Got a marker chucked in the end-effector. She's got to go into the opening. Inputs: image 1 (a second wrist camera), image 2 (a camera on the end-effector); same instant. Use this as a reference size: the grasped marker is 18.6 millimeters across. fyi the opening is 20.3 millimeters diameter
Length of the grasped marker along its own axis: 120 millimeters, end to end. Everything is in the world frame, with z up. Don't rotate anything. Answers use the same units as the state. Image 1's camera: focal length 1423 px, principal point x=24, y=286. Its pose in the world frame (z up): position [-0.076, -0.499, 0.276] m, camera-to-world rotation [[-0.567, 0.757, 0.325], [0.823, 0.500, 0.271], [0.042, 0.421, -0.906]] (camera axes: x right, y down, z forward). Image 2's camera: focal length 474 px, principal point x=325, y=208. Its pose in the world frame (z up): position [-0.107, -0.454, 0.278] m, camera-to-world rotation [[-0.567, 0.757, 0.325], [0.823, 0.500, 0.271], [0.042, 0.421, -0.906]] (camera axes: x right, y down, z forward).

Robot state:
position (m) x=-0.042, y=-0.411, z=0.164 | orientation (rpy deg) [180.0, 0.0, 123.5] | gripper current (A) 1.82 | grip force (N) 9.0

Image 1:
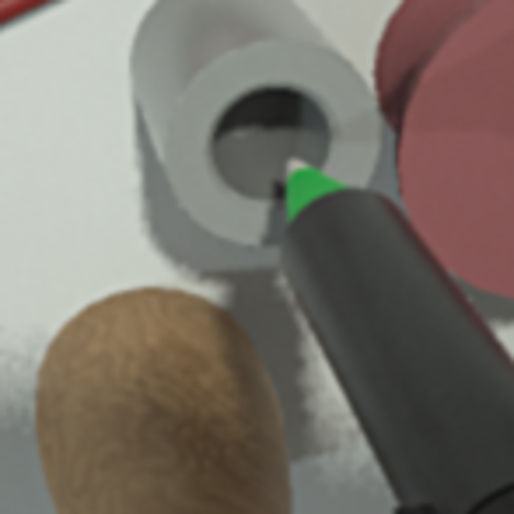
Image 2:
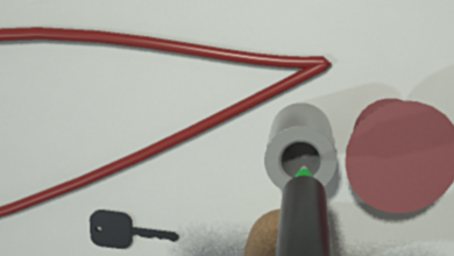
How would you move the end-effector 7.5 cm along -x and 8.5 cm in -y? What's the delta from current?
x=-0.075, y=-0.085, z=0.000

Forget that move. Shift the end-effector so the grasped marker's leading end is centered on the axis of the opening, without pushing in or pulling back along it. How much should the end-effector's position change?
x=0.001, y=-0.001, z=0.000
